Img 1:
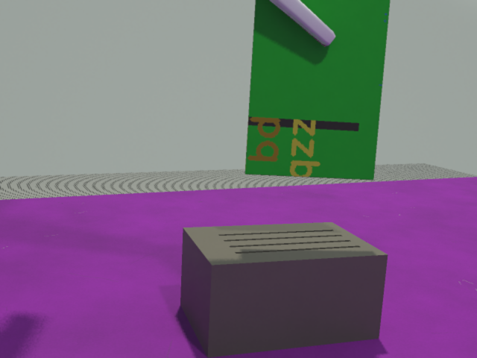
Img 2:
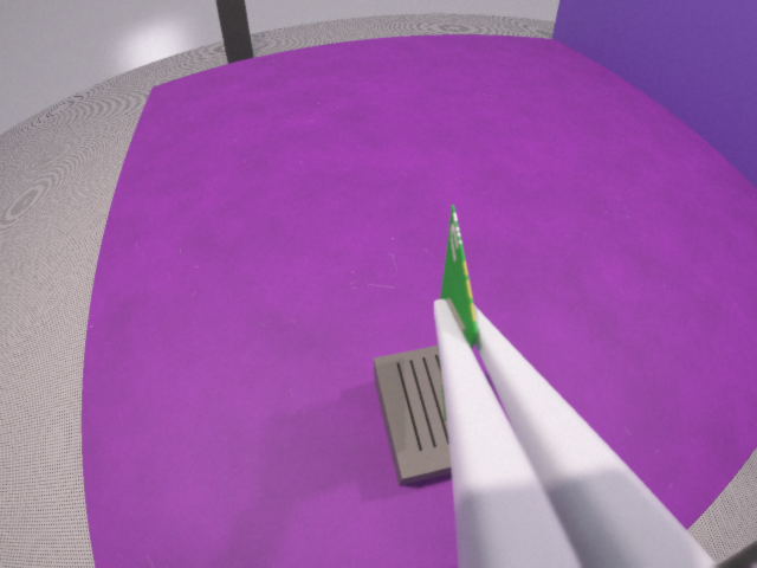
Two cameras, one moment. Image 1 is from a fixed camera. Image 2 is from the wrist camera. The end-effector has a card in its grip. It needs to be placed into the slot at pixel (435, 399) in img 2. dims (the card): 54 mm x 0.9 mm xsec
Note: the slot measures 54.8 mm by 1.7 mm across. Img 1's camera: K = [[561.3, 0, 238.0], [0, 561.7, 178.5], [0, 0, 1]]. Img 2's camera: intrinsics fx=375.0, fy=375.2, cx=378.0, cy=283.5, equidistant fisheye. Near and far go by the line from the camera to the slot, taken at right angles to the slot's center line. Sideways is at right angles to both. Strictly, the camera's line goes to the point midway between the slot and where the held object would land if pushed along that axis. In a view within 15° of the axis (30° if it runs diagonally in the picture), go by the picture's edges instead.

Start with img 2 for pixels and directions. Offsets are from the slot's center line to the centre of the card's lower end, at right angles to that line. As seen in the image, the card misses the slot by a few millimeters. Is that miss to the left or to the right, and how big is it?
To the left, 3 mm
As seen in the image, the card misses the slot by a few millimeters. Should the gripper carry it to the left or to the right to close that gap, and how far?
To the right, 3 mm
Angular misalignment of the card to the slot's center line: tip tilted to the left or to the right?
right
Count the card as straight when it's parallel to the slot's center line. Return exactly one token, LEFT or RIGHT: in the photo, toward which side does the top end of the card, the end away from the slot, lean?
LEFT
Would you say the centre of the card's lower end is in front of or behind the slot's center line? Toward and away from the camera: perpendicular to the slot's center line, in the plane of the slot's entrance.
behind
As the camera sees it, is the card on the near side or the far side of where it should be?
the far side
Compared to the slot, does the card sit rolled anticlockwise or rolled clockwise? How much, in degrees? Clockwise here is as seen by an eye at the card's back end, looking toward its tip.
12° clockwise
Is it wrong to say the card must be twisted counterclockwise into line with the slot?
No
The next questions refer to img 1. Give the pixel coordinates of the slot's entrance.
(292, 243)
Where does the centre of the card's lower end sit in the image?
(309, 177)
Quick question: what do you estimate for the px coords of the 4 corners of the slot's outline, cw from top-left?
(230, 245), (348, 240), (350, 241), (231, 247)
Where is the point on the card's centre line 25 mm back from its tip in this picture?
(314, 116)
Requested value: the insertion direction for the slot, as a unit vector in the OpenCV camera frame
[-0.05, 0.98, 0.19]
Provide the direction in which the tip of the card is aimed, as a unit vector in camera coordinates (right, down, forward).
[-0.06, 0.99, 0.14]
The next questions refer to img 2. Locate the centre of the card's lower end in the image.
(441, 370)
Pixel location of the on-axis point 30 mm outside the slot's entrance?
(444, 379)
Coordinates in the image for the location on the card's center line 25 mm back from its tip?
(446, 348)
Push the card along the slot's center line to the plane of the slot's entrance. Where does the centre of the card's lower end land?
(433, 390)
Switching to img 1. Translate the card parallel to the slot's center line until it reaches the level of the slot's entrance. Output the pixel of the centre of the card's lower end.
(304, 243)
